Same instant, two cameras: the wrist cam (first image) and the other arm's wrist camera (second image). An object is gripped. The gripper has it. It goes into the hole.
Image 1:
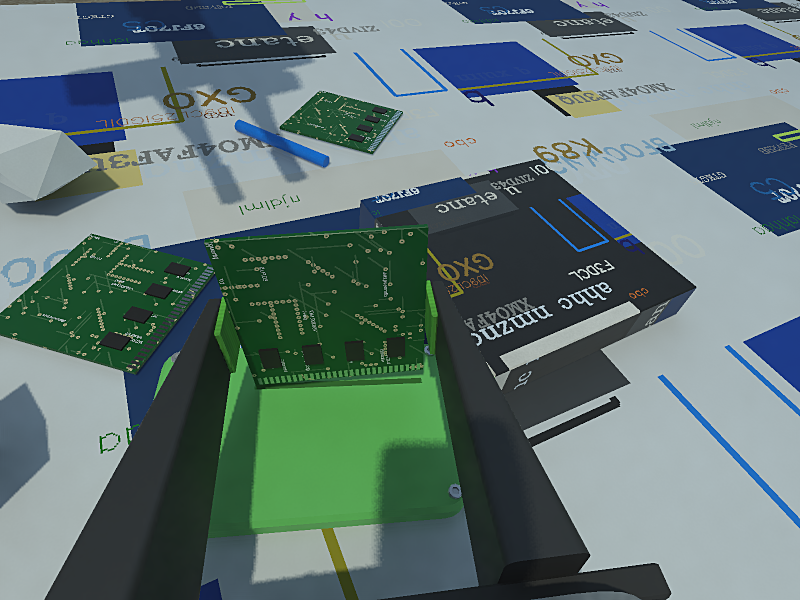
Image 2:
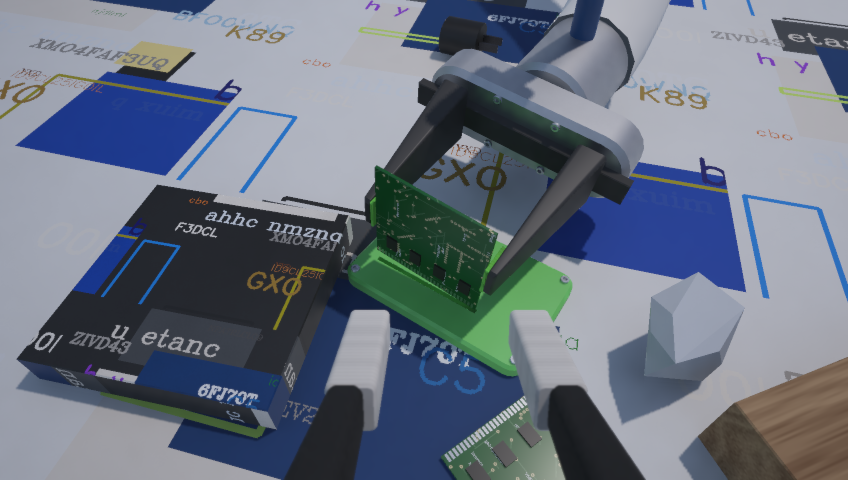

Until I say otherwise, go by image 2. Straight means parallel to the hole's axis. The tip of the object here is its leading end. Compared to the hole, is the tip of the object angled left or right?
Left.
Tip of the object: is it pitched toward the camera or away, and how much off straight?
Away, 6.3°
